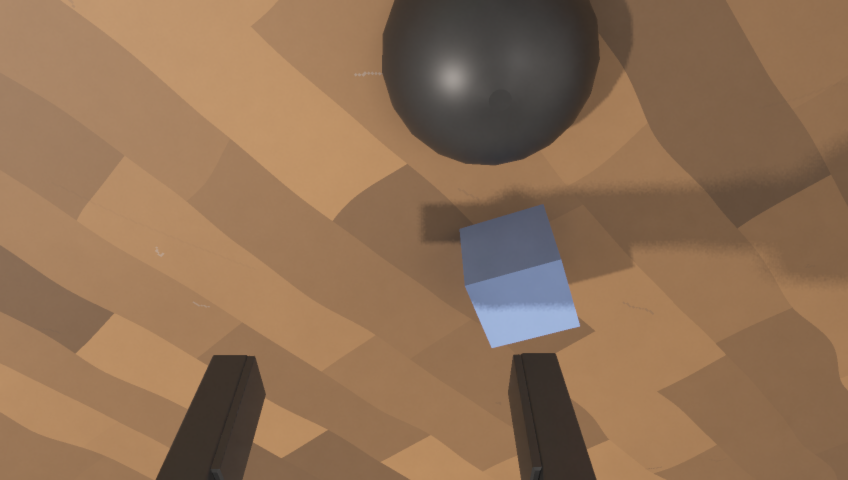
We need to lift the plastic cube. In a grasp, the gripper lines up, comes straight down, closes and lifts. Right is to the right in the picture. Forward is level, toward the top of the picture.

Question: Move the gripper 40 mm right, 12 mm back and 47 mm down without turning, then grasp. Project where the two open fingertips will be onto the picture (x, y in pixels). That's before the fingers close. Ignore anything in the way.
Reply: (419, 285) and (607, 284)

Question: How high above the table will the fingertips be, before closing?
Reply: 17 mm

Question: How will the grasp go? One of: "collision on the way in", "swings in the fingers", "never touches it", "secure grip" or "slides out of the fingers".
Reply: secure grip

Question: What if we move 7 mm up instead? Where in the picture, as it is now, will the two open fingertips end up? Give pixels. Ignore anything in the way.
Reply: (254, 398) and (513, 396)

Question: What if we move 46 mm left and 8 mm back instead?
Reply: (93, 396) and (333, 394)
